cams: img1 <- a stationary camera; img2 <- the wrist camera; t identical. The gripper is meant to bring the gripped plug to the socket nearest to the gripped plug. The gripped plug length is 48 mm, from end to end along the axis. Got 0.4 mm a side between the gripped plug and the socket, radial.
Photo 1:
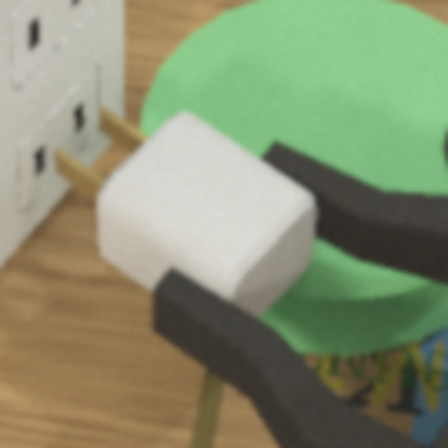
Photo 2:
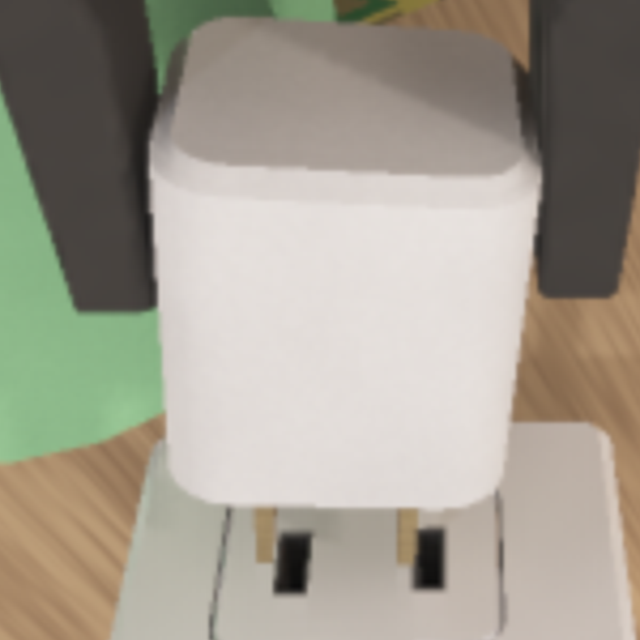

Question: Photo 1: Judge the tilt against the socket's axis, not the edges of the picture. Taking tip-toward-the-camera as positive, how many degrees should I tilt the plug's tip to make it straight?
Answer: 3 degrees

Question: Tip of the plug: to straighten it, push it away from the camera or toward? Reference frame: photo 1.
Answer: Toward

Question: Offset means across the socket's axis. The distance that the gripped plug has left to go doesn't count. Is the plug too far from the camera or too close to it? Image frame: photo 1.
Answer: Too far from the camera, by 1.0 mm.

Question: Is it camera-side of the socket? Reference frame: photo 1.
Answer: No.

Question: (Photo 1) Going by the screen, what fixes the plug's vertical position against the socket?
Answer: Bring it lower

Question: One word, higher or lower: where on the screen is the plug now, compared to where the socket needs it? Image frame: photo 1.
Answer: higher

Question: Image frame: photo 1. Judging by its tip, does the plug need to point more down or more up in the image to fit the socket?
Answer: down

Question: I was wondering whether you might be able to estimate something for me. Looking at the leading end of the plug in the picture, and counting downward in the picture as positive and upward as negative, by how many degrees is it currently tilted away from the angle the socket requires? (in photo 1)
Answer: -4°

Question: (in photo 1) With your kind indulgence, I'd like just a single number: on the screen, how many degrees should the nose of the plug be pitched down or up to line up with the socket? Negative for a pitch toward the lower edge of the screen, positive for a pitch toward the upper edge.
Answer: -4°
